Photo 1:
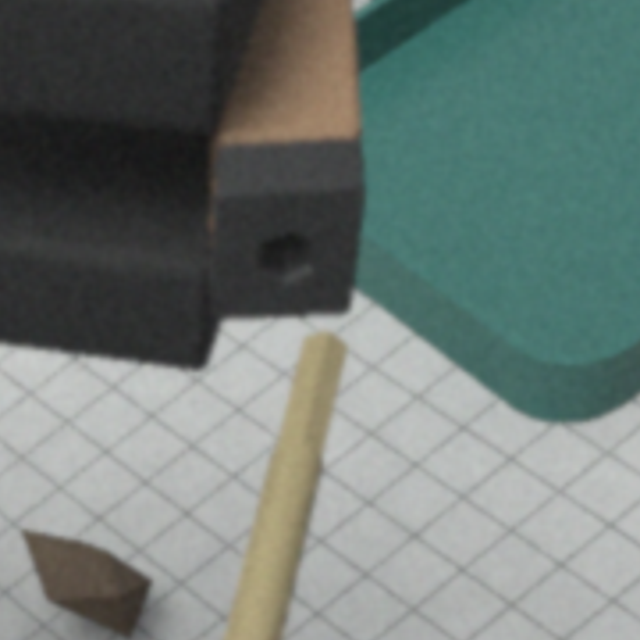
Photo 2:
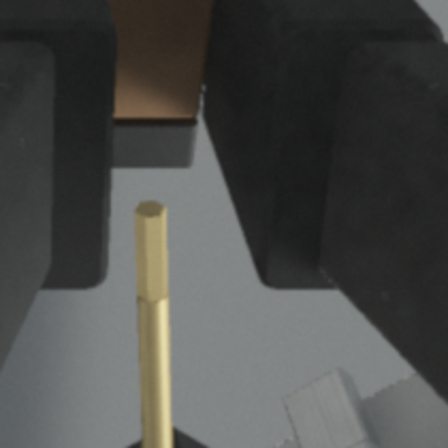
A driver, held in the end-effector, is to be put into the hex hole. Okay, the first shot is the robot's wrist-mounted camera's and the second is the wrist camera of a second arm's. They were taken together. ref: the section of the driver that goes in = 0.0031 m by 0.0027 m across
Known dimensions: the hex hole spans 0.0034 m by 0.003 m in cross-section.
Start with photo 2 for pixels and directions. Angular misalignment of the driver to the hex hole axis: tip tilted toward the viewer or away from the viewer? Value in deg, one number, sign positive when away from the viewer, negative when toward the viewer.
10.5
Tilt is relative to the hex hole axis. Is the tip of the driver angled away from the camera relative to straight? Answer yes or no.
yes
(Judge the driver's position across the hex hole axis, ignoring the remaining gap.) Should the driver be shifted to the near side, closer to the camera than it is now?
Yes
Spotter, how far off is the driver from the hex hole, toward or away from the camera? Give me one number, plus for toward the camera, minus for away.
-2.1 mm
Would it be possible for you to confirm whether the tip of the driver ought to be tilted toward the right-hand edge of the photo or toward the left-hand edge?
It ought to be tilted toward the right-hand edge.
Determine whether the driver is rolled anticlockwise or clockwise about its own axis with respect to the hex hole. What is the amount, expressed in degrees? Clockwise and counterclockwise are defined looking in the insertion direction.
clockwise, 7.8°
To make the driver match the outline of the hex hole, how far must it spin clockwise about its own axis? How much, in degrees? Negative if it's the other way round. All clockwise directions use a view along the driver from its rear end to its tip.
-7.8
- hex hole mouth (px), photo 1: [286, 257]
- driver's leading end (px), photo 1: [324, 349]
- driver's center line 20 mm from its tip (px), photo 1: [265, 588]
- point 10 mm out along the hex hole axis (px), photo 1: [290, 372]
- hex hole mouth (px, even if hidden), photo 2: [132, 133]
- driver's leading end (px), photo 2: [150, 207]
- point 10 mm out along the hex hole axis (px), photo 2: [125, 214]
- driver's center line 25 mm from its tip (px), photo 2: [155, 409]
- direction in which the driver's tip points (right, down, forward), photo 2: [-0.08, -0.91, -0.42]
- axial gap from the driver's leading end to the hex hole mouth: 10.9 mm
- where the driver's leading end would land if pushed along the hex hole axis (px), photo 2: [159, 120]
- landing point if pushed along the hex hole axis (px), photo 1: [317, 222]
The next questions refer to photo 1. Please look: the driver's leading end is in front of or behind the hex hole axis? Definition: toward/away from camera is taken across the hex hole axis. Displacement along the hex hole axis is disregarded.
in front
